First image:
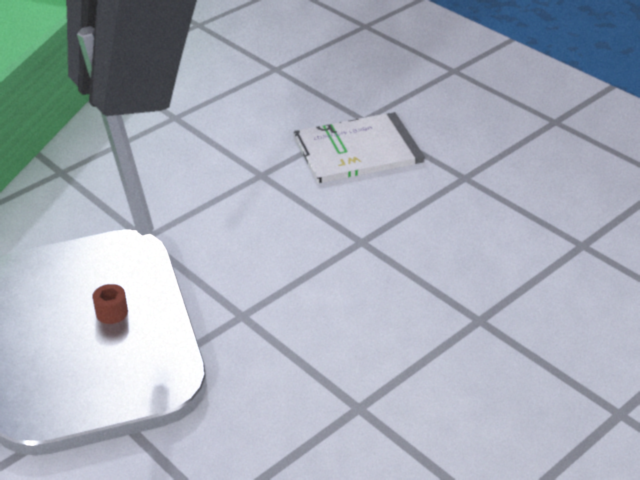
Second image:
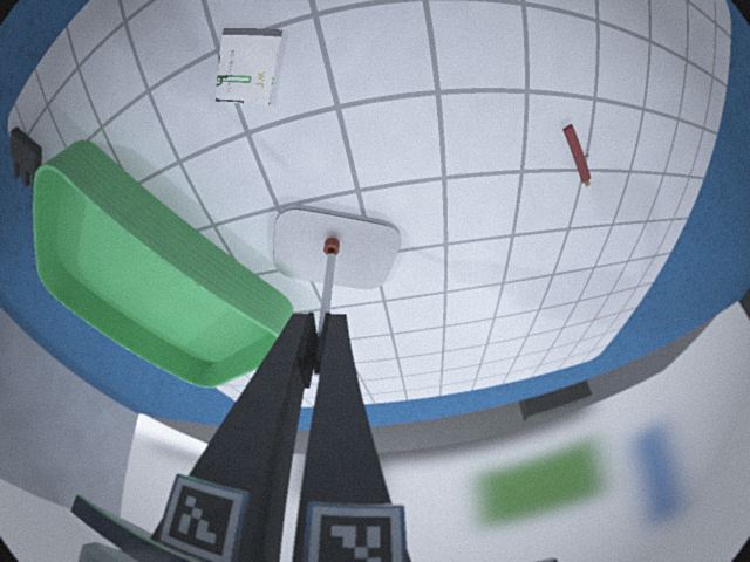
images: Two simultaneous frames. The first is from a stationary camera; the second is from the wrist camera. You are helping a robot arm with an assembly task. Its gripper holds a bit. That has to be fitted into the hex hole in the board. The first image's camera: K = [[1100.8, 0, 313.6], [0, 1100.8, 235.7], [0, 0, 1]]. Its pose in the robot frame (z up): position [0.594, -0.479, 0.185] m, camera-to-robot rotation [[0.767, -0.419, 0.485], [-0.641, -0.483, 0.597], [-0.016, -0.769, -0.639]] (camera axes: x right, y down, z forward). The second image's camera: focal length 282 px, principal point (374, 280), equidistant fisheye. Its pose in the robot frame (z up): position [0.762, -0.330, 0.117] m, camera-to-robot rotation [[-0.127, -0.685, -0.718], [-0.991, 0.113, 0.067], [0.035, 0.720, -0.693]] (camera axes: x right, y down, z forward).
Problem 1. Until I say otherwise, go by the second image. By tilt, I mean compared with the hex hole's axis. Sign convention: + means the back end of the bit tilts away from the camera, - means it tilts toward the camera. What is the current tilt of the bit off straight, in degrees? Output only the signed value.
+6

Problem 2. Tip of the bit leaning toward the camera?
Yes

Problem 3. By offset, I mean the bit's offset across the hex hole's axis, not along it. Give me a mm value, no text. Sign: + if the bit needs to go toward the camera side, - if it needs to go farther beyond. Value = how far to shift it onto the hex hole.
-10.6

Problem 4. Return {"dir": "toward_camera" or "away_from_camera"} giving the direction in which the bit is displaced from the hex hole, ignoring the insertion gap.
{"dir": "toward_camera"}

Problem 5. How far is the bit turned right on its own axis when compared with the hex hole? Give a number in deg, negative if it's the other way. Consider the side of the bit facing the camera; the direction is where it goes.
4
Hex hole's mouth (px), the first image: (108, 294)
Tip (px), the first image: (145, 231)
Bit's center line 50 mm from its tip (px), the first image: (89, 41)
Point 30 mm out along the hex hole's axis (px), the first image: (90, 192)
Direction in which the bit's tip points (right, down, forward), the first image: [0.12, 0.74, 0.66]
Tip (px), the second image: (331, 256)
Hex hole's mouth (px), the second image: (331, 250)
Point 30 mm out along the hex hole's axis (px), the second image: (326, 296)
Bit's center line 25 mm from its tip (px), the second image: (325, 305)
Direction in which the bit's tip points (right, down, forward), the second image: [-0.01, -0.79, 0.62]
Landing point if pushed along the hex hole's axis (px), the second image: (334, 233)
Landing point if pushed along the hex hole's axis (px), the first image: (153, 284)

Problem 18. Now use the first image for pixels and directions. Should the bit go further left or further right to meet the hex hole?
left

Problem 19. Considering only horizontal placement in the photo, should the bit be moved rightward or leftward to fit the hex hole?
It should be moved leftward.
